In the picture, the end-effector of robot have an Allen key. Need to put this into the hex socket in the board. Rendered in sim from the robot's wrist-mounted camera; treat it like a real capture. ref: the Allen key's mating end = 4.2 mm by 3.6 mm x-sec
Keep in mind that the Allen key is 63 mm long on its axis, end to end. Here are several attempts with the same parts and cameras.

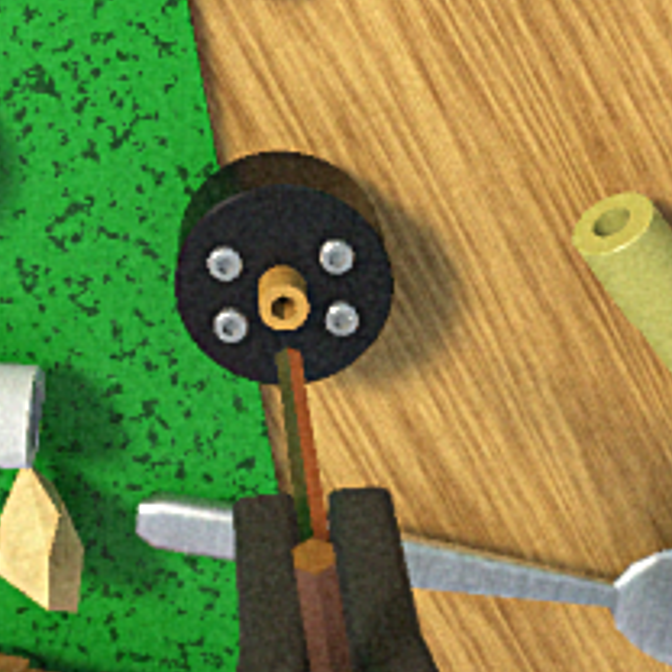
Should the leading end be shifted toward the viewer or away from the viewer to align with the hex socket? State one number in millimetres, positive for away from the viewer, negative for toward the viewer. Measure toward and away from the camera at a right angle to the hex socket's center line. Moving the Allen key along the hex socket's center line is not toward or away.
3.3

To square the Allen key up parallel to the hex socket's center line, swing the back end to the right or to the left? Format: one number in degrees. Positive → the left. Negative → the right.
2
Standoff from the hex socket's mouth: 18.7 mm

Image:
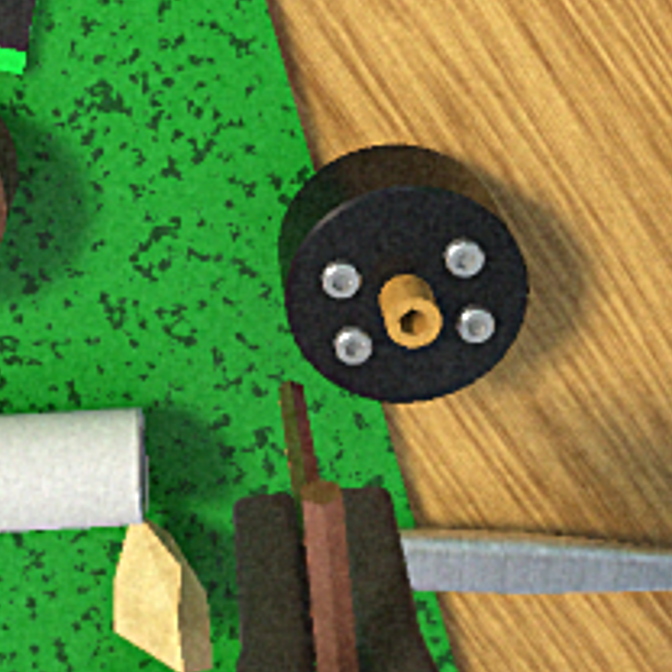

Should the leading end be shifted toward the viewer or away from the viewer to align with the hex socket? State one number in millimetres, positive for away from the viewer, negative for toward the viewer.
-5.9

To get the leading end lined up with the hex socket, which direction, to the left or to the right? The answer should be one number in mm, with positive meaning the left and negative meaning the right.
-19.8
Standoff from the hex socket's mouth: 1.7 mm

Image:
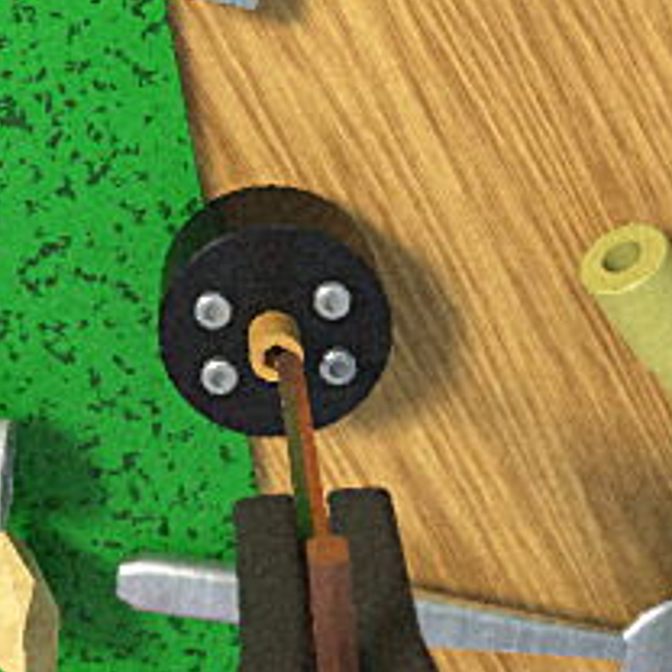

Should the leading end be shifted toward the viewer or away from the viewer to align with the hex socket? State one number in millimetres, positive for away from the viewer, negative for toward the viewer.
2.9

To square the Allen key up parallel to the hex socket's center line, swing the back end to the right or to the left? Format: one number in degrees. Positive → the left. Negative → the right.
0

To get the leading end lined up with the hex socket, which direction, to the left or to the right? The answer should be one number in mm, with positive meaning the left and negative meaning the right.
1.8
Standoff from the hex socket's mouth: 5.5 mm

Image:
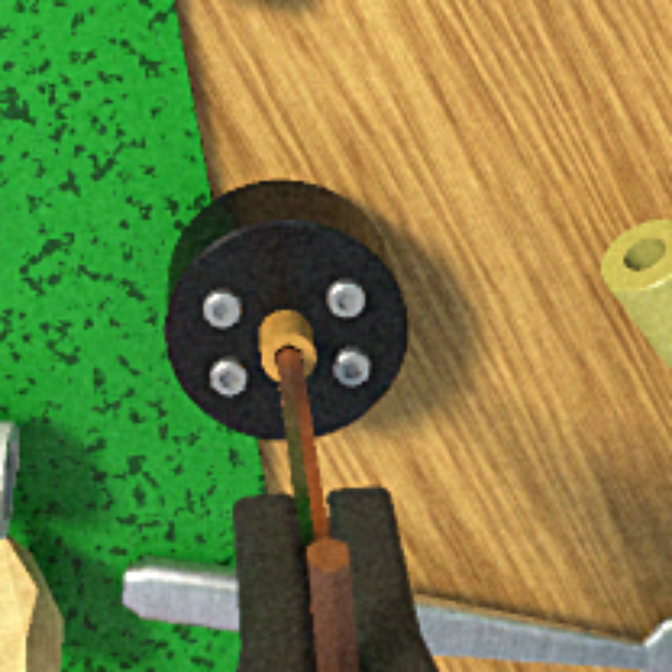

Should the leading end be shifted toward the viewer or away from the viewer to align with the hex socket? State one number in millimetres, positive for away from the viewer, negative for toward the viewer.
0.0

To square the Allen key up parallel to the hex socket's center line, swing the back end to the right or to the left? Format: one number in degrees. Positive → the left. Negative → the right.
0

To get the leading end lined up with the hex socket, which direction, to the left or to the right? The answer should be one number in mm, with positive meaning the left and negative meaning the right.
0.0
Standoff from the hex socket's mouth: 0.2 mm

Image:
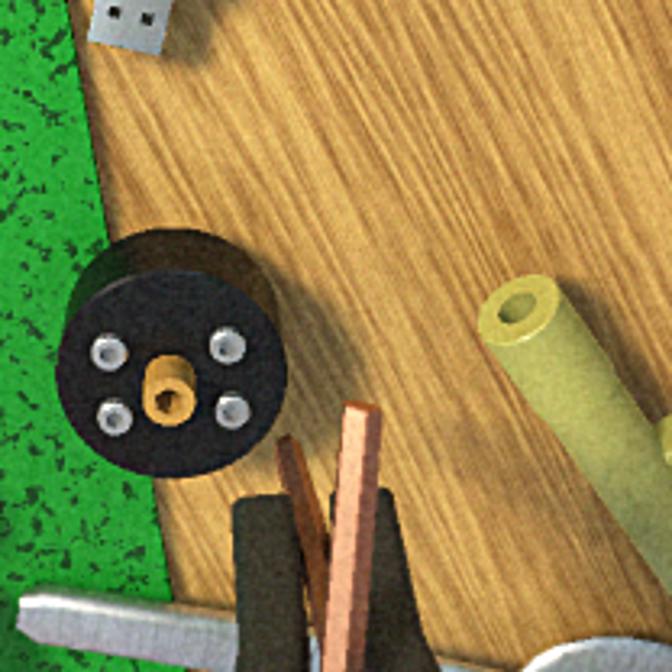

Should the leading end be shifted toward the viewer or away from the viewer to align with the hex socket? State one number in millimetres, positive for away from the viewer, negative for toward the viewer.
-1.8

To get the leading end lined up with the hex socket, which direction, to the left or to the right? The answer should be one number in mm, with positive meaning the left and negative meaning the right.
17.3
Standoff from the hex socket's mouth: 8.9 mm

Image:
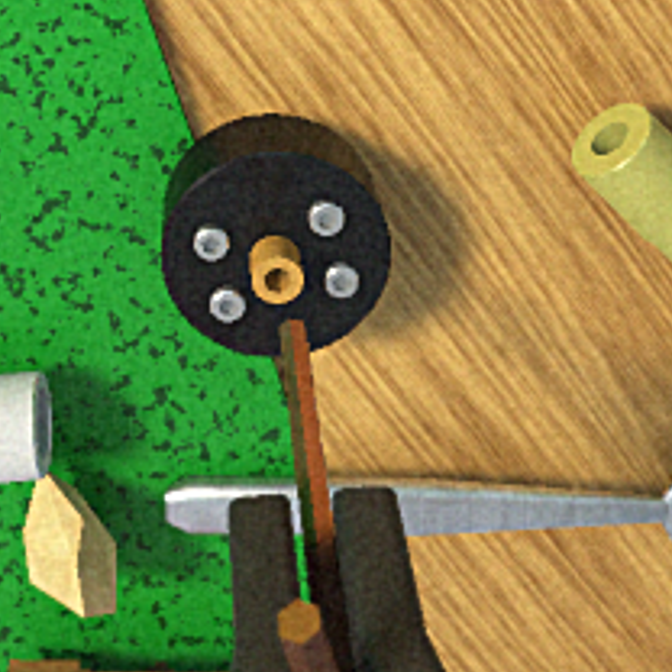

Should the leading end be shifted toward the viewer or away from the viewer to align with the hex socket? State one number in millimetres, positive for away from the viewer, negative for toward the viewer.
-1.0

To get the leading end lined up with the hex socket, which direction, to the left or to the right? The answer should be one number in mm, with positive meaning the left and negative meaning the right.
1.2
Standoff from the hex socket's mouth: 10.8 mm
